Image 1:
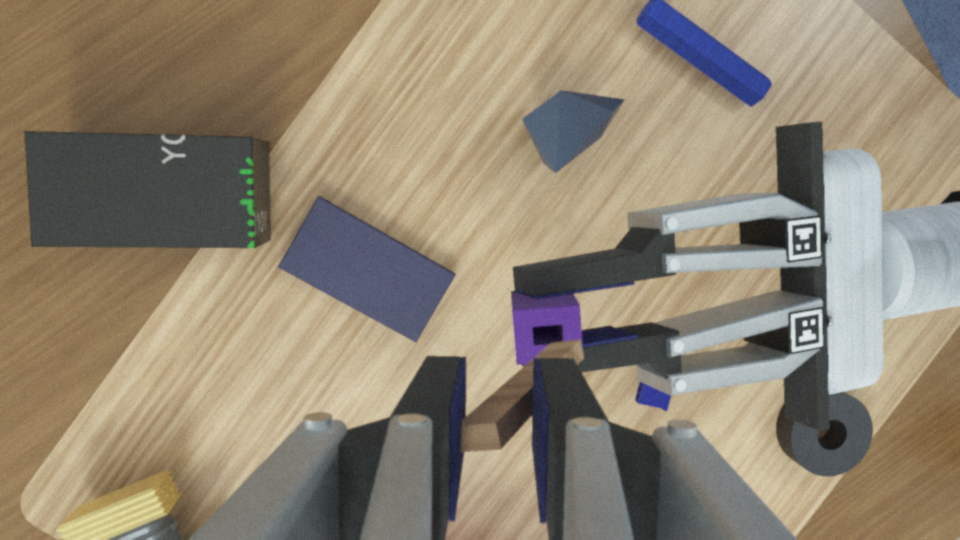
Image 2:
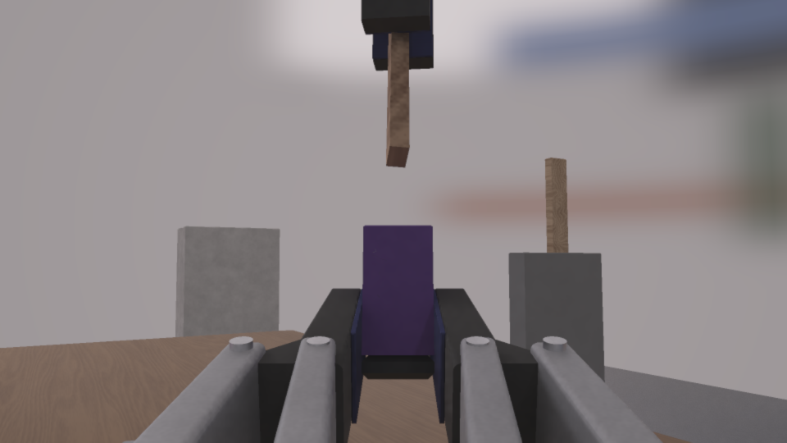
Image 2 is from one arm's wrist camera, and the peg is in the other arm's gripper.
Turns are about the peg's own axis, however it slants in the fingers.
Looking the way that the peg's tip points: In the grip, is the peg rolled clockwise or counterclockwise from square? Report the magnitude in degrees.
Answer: 13.2° counterclockwise

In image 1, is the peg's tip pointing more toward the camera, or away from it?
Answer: away

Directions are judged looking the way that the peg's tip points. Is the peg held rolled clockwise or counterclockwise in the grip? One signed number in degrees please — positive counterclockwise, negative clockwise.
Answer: +13.2
